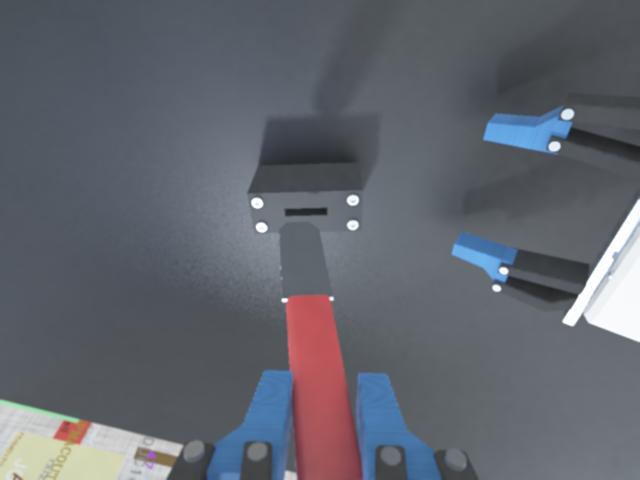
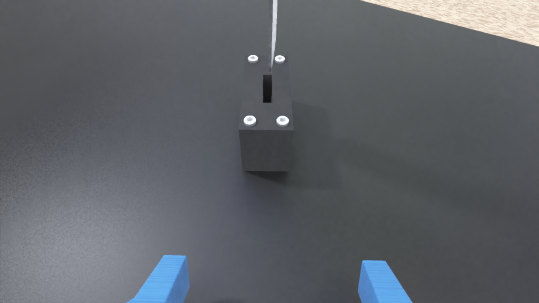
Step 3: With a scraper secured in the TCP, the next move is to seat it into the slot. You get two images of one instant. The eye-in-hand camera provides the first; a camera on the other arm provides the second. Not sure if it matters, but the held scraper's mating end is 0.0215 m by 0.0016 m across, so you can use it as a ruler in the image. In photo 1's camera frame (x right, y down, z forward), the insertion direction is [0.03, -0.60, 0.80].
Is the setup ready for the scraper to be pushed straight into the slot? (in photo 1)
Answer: No. Swing the scraper's back end 8.5° left, pivoting on its tip. Twist it 7.0° counterclockwise, as seen from its back end. Shift the scraper 4 mm right and 2 mm away from the camera. Then slide it straight in.
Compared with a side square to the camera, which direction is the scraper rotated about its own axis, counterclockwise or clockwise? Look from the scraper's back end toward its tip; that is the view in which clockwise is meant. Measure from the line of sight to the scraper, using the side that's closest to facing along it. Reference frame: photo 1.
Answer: Clockwise
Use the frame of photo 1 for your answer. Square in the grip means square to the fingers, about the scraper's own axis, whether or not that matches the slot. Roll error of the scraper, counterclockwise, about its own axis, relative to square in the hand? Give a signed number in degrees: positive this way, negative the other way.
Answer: -4.0
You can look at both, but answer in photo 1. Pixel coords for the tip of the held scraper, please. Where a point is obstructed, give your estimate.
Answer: [298, 222]
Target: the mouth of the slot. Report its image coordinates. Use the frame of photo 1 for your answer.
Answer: [305, 212]
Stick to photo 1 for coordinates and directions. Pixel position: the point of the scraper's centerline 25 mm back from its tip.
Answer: [301, 249]
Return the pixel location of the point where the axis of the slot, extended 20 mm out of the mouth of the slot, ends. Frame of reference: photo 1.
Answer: [303, 231]
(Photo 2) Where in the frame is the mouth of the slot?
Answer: [267, 88]
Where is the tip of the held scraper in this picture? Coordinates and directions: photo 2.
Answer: [271, 64]
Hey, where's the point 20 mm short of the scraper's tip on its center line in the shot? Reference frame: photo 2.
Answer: [272, 33]
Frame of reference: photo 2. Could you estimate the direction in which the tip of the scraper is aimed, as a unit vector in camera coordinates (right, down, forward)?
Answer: [-0.02, 0.50, 0.87]
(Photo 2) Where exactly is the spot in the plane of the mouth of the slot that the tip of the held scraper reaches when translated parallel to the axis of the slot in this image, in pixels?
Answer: [271, 84]
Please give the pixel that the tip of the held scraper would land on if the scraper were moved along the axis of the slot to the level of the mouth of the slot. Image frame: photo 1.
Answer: [300, 209]
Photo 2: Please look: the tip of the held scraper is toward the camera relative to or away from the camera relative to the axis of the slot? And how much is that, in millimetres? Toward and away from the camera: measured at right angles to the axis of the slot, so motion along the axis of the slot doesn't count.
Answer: Away, 3 mm
